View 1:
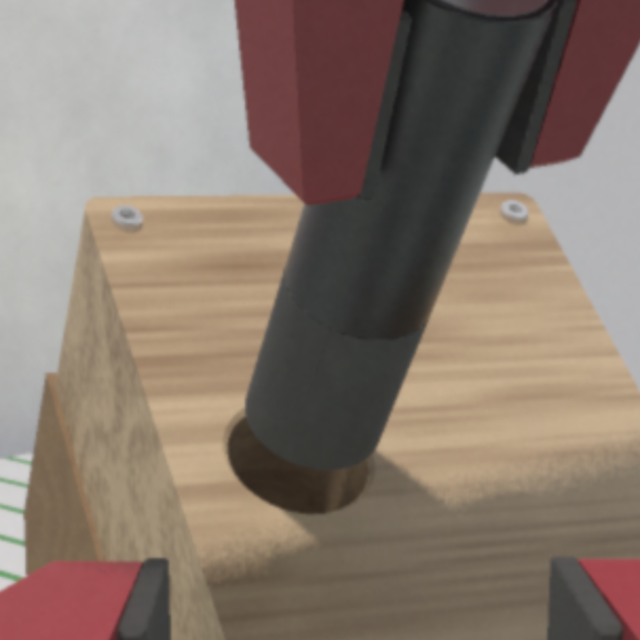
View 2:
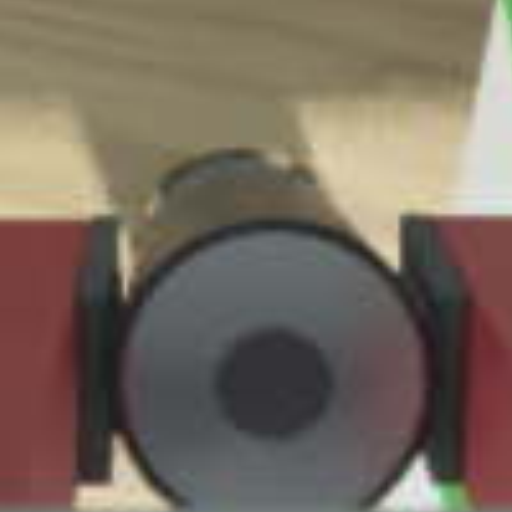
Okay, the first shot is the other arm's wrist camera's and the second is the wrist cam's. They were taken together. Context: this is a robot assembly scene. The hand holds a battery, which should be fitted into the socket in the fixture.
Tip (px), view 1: [312, 419]
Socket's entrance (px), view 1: [299, 454]
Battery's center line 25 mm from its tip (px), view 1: [364, 272]
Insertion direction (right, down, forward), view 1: [-0.21, 0.59, 0.78]
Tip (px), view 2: [242, 260]
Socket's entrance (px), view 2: [240, 254]
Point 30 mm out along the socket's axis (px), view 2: [250, 293]
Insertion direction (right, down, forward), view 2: [0.03, -0.12, 0.99]
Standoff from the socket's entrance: 7 mm
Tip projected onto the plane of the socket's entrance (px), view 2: [240, 253]
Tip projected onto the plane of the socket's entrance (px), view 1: [299, 455]
